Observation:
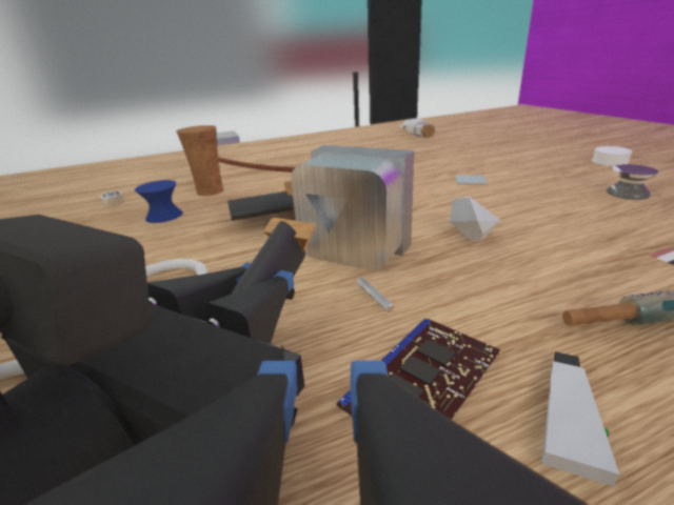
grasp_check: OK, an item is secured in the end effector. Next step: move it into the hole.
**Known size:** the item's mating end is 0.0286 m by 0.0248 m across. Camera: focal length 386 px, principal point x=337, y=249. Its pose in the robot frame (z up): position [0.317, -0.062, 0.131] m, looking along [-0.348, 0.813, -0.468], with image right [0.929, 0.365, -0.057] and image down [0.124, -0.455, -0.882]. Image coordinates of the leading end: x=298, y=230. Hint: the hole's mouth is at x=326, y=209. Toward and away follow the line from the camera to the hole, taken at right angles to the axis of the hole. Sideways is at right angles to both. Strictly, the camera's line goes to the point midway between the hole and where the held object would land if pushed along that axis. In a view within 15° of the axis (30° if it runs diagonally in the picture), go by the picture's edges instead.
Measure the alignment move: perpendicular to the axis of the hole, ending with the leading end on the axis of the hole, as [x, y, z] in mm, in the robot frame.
[-0.1, 0.0, 0.4]

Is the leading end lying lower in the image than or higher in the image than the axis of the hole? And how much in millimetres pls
0 mm

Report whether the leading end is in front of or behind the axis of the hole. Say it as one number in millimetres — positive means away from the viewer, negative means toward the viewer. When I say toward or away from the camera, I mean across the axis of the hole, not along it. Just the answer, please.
0

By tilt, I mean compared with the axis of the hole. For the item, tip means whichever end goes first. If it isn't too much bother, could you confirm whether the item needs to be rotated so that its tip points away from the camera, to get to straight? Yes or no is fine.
Yes

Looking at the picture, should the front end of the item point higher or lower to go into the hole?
lower

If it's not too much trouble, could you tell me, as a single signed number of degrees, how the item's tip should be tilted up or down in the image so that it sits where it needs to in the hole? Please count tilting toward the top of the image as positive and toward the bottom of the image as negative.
-18°

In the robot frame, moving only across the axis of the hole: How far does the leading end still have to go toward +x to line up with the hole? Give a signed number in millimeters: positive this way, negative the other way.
0

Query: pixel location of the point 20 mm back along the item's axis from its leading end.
x=282, y=256

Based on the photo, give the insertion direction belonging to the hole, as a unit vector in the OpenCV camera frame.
[0.46, -0.44, 0.77]

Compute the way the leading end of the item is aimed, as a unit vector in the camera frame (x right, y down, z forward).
[0.39, -0.74, 0.55]

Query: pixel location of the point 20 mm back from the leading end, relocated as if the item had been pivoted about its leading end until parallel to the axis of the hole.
x=278, y=245

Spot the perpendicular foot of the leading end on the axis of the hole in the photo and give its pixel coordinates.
x=298, y=229

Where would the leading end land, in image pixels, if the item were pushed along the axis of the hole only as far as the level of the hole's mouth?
x=326, y=209
